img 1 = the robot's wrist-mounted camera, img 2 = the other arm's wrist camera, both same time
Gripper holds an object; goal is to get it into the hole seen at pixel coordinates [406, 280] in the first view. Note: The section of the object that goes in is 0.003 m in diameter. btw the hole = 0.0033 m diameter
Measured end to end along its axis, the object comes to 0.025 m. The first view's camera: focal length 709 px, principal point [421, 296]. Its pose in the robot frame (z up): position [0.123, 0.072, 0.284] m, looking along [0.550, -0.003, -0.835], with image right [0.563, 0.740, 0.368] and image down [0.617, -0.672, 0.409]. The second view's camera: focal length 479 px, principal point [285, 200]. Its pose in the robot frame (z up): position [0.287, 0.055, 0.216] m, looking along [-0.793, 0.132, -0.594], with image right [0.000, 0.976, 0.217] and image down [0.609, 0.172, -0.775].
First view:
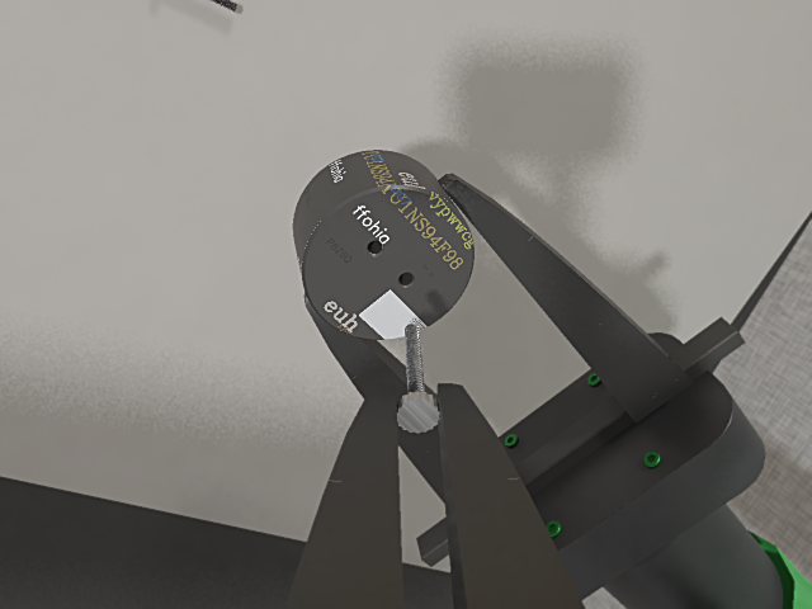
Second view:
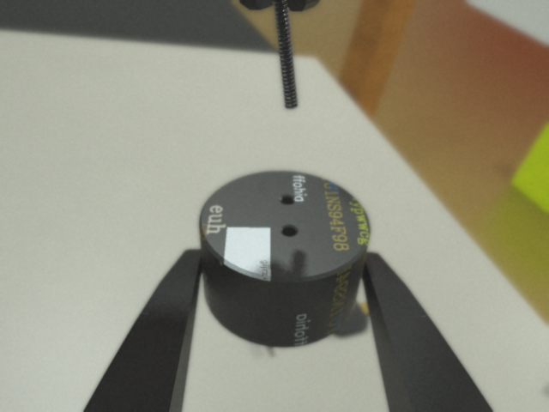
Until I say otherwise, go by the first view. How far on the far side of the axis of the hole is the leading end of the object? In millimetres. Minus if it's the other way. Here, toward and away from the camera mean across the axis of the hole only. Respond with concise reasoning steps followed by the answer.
The first view: tip at [412, 329], hole at [406, 280]
The second view: tip at [291, 107], hole at [289, 230]
Let g be the gap along the axis, d the offset away from the first view's camera, and s the offset to the right in the first view
s ≈ -2.9 mm
In the first view it looks 9.0 mm out along the axis: 0.54 g + 0.84 d + 0.01 s = 9.0
In the second view it looks 24.5 mm out along the axis: 0.76 g - 0.64 d - 0.15 s = 24.5
Solving: g = 26.4 mm, d = -6.2 mm
Final answer: -6.2

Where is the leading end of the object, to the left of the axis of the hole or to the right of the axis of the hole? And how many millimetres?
2.9 mm left

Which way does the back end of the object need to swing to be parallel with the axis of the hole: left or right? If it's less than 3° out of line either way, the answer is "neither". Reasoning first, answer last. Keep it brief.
Tip at [412, 329]
20 mm back along its center line: [416, 397]
If it were straight, that would be at [439, 395]
The difference has a component of 22.0 px left
At about 5.99 px/mm, that's 22.0 / 5.99 = 3.7 mm
Its back end leans asin(3.7 / 20) = 11° that way, so its tip points right
Final answer: right

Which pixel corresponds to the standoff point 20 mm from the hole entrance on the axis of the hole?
[428, 328]

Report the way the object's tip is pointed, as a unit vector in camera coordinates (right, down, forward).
[-0.05, -0.53, 0.84]

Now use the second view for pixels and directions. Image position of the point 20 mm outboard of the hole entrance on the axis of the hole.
[295, 153]

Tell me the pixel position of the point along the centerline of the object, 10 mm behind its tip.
[286, 56]

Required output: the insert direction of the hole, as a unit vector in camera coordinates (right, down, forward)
[-0.05, 0.79, 0.61]

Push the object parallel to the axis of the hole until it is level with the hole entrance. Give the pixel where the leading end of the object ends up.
[284, 210]

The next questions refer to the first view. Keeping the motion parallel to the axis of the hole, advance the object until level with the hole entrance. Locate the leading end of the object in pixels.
[384, 263]
